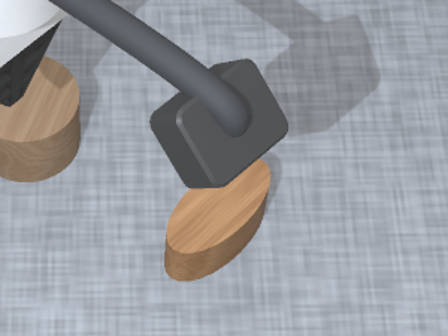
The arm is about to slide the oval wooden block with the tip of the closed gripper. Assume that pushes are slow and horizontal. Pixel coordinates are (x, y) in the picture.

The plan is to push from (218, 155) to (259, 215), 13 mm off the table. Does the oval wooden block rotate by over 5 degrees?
Yes
